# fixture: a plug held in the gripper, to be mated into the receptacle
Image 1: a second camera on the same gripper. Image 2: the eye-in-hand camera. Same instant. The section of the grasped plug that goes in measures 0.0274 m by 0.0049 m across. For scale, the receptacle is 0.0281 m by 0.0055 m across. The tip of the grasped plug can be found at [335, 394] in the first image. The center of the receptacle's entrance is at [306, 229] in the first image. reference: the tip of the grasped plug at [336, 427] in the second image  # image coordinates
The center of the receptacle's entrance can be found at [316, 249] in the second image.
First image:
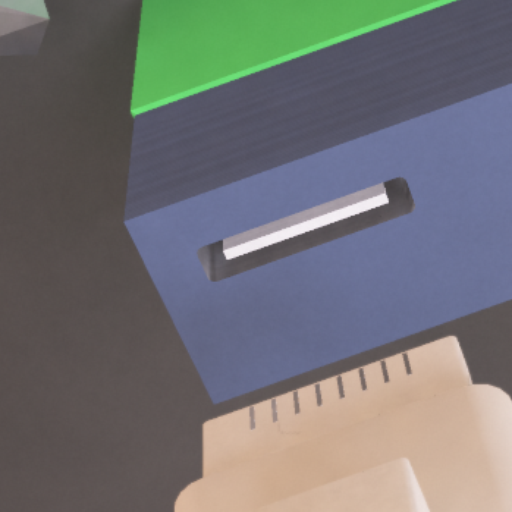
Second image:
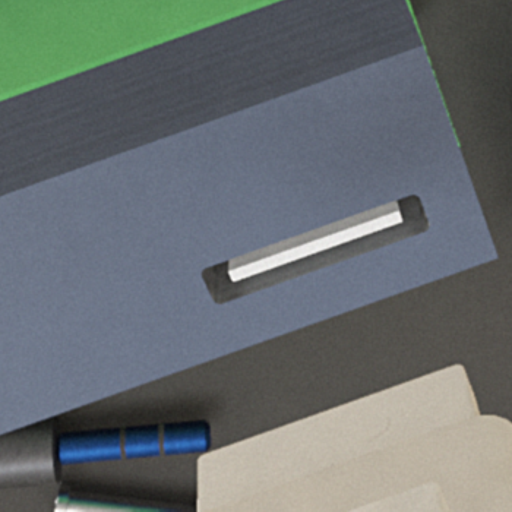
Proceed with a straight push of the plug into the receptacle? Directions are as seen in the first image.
Yes. It's lined up and straight, so push it straight in.
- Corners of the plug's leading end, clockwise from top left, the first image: [200, 421], [454, 332], [467, 368], [218, 456]
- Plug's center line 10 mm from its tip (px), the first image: [345, 461]
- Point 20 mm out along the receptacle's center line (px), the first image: [320, 320]
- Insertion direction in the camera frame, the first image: [-0.13, -0.41, 0.90]
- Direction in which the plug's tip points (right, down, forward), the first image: [-0.13, -0.41, 0.90]
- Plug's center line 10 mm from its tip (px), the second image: [346, 496]
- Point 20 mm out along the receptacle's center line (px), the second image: [328, 345]
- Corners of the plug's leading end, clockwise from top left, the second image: [196, 455], [461, 361], [475, 398], [214, 491]
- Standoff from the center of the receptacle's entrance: 33.5 mm
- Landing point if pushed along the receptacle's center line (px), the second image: [313, 251]
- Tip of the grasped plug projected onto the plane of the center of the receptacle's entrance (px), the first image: [308, 228]
